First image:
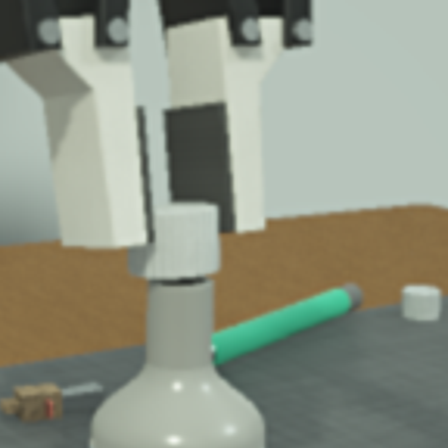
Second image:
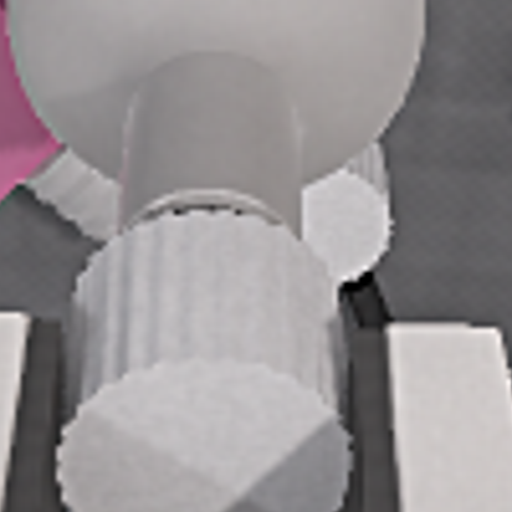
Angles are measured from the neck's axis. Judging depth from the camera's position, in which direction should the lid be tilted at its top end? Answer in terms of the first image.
Toward the camera's position
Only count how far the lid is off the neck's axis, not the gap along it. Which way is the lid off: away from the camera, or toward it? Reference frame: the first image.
away
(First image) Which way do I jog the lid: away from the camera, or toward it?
toward
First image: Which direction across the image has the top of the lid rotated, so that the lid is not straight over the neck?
Left
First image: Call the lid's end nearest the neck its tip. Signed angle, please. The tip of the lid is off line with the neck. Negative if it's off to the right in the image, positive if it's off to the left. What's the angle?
-3.5°
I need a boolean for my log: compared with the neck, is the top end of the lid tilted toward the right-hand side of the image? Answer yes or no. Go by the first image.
no
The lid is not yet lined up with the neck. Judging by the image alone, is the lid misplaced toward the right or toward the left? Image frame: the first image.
Toward the left
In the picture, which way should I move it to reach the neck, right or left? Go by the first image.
right
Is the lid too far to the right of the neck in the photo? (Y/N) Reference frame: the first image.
N
